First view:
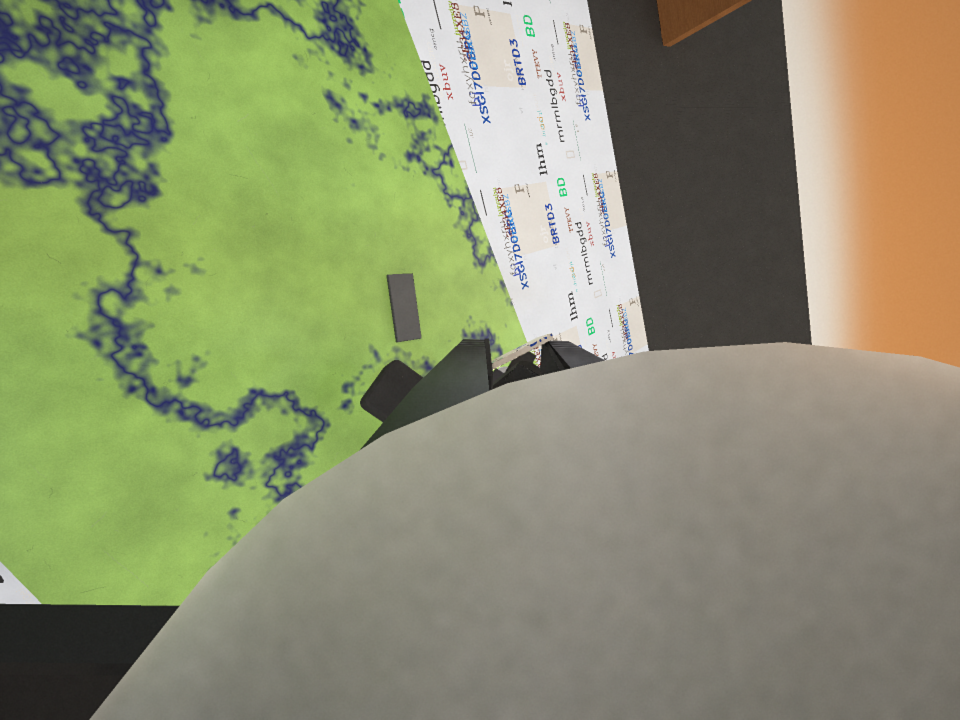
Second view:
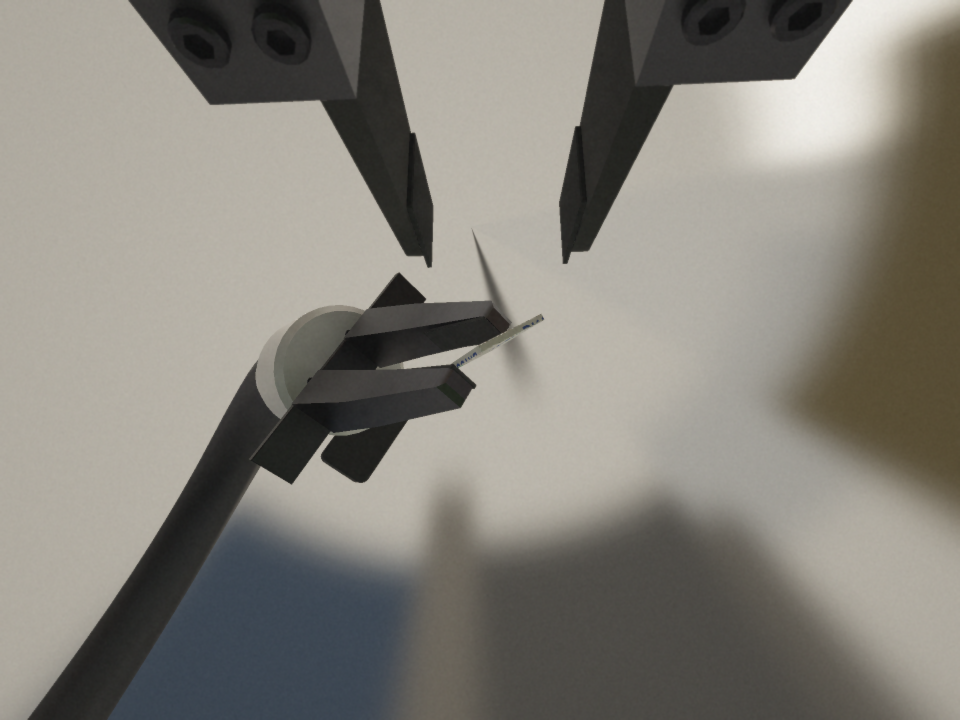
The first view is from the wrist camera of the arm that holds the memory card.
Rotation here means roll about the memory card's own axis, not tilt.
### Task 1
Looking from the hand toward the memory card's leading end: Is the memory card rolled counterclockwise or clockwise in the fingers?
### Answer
counterclockwise
